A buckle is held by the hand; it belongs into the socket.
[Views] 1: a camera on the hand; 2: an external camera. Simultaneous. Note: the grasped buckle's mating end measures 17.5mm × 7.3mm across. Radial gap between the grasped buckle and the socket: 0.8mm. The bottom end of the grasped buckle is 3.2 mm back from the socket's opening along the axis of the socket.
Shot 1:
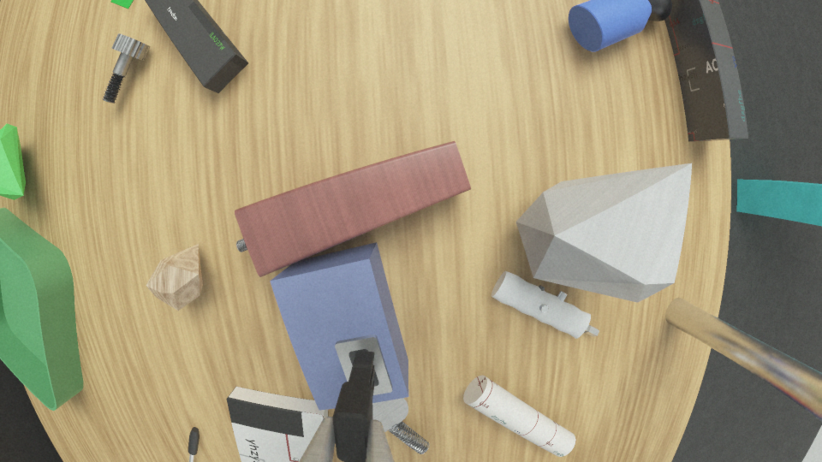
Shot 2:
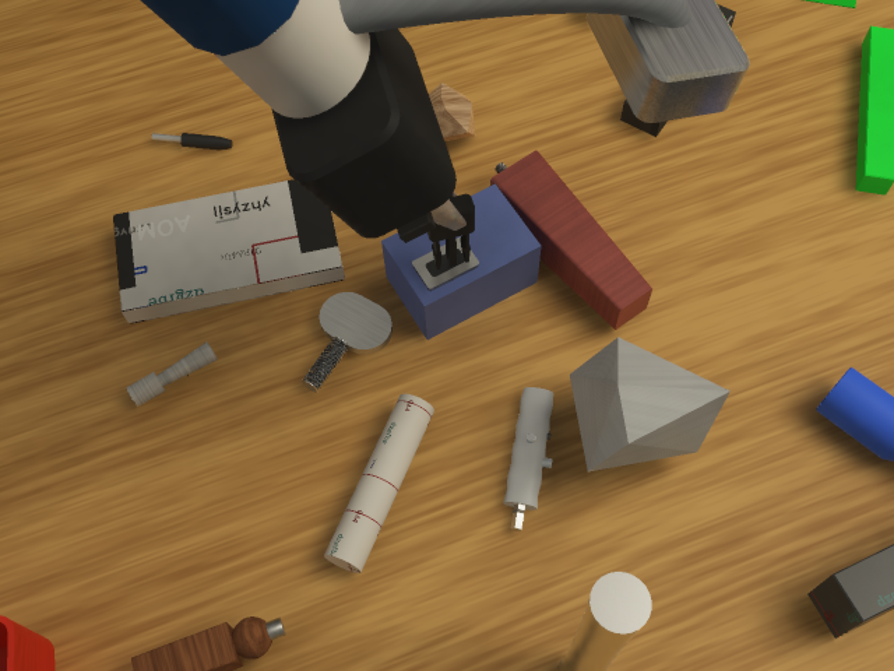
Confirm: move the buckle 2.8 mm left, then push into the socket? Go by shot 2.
No. Twist the buckle 14.9 degrees counterclockwise, as seen from its tail end. Then make that move, and push it straight in.
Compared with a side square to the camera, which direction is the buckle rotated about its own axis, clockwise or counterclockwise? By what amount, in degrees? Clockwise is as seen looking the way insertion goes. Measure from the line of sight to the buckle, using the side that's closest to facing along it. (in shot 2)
13.9 degrees counterclockwise
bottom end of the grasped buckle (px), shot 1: (365, 367)
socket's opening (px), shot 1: (364, 369)
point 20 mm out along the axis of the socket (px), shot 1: (358, 396)
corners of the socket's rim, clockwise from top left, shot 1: (347, 351), (367, 348), (380, 385), (360, 388)
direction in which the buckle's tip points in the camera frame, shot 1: [-0.01, -0.15, 0.99]
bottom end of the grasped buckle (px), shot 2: (451, 259)
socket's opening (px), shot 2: (445, 262)
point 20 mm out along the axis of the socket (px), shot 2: (444, 240)
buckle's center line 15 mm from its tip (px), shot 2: (450, 242)
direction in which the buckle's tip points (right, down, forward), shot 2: [0.03, 0.45, 0.89]
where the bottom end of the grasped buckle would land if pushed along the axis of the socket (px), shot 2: (451, 263)
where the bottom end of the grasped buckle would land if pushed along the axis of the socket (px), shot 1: (366, 364)
